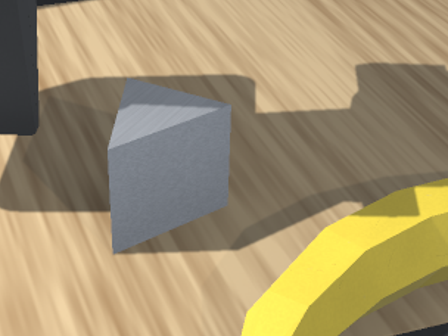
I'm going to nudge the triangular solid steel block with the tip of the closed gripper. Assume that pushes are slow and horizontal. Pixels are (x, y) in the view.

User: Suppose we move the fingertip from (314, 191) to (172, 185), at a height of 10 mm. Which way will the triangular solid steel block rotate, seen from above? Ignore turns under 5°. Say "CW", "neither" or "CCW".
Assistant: CCW
